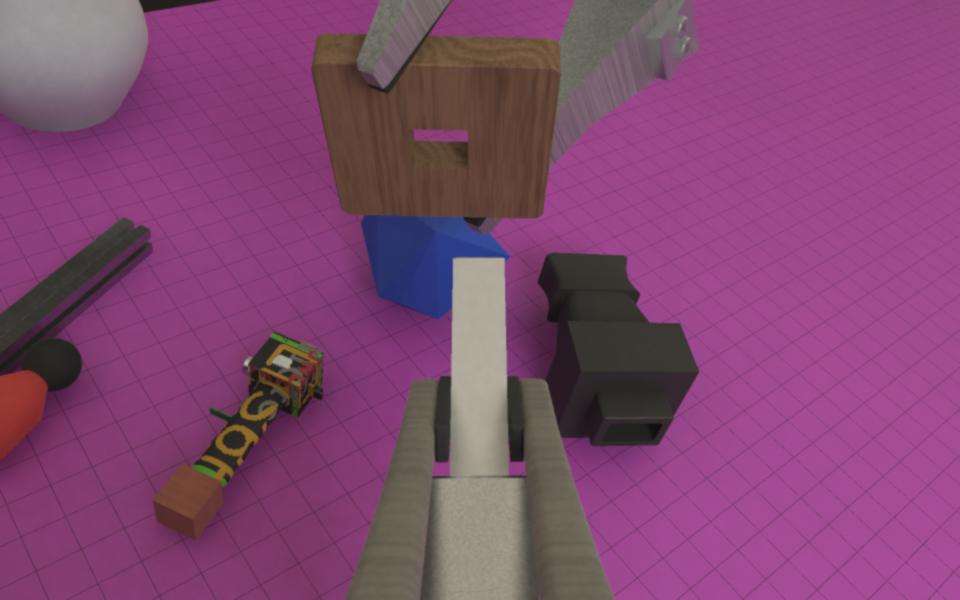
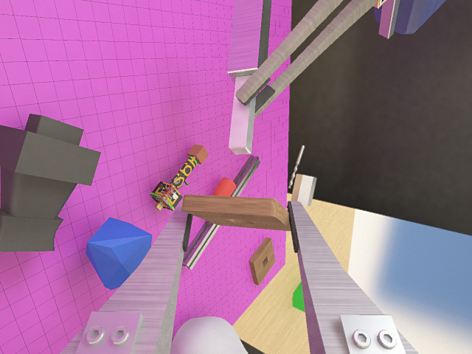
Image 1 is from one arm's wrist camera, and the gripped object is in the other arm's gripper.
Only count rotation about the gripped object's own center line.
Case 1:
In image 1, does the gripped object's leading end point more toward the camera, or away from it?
toward
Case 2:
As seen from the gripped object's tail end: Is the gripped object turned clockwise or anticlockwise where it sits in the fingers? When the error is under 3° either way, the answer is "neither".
anticlockwise
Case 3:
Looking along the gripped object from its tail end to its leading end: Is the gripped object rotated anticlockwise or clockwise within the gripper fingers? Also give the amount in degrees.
anticlockwise, 19°
